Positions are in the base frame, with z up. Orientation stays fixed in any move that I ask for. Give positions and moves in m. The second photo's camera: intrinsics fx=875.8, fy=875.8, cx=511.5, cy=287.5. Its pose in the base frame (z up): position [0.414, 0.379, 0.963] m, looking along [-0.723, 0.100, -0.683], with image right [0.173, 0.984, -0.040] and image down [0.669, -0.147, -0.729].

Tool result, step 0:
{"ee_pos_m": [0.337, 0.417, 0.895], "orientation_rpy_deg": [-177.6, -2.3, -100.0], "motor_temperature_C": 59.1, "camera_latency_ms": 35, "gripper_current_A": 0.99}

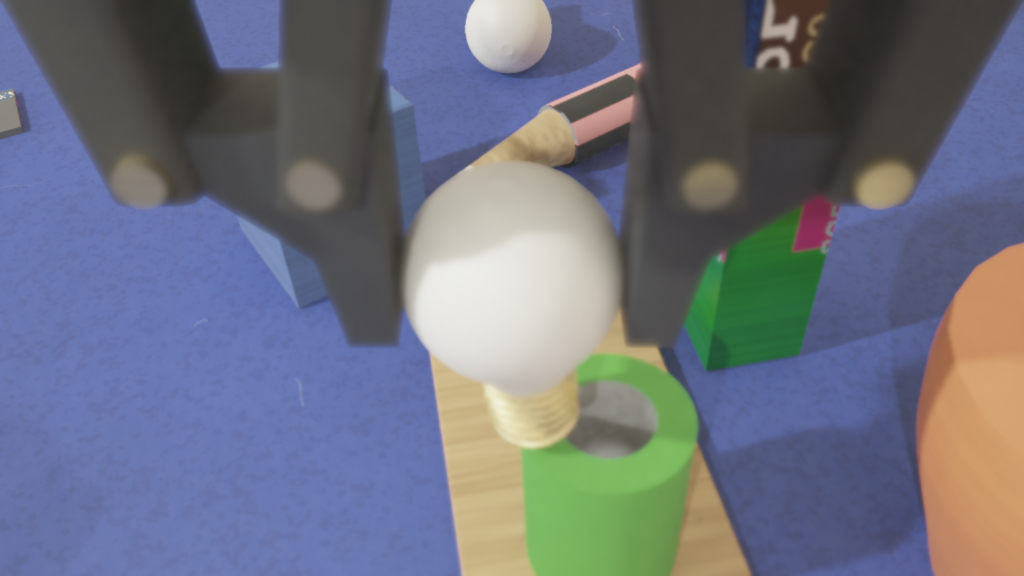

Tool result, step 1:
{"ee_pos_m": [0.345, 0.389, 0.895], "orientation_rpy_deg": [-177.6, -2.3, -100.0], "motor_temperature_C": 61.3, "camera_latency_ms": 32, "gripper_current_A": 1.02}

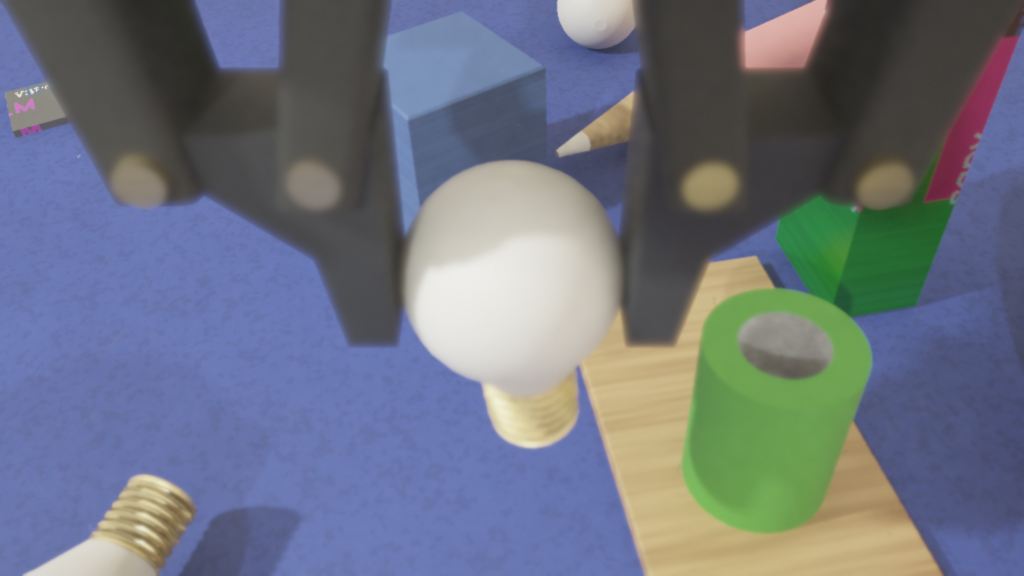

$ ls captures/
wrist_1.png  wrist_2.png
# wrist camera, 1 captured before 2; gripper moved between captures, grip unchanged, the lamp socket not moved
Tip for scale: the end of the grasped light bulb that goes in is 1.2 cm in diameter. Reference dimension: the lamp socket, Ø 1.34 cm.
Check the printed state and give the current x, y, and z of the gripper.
[0.345, 0.389, 0.895]
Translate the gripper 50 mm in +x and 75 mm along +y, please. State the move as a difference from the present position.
[0.050, 0.075, 0.000]
